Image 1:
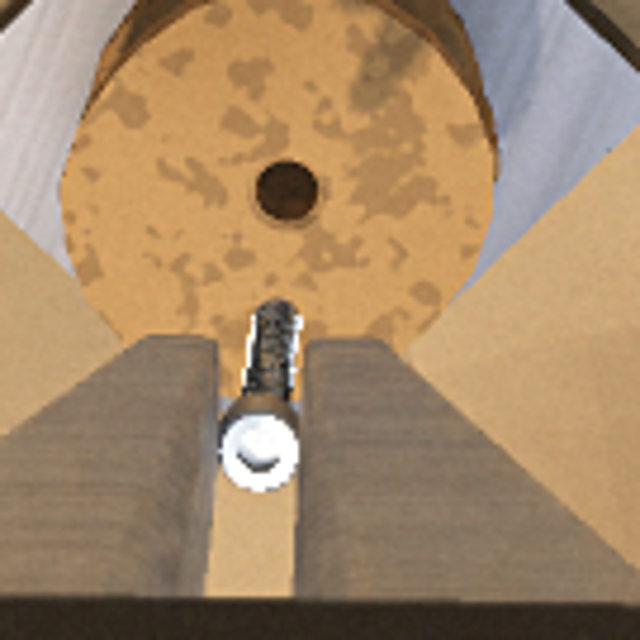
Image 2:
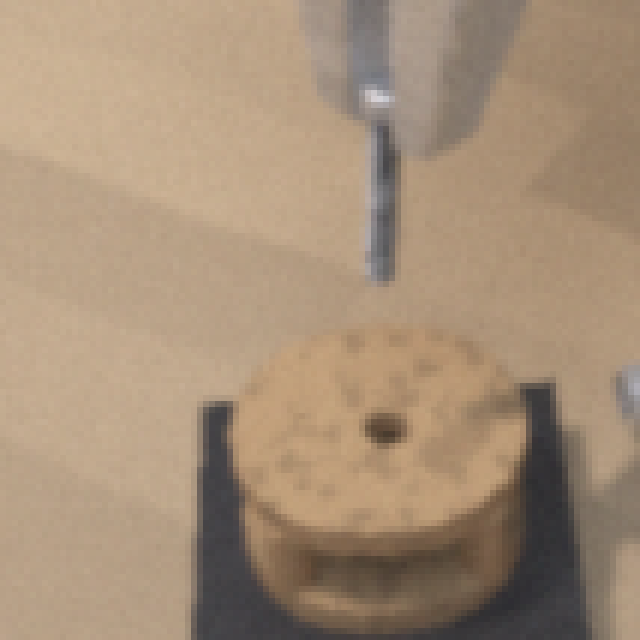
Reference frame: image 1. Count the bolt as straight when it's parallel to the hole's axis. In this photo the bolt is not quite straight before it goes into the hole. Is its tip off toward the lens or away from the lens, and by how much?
Away from the lens, 6°
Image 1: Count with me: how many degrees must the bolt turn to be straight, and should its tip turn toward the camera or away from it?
6 degrees, toward the camera.
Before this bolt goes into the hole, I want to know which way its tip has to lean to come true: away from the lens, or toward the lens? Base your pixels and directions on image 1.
Toward the lens
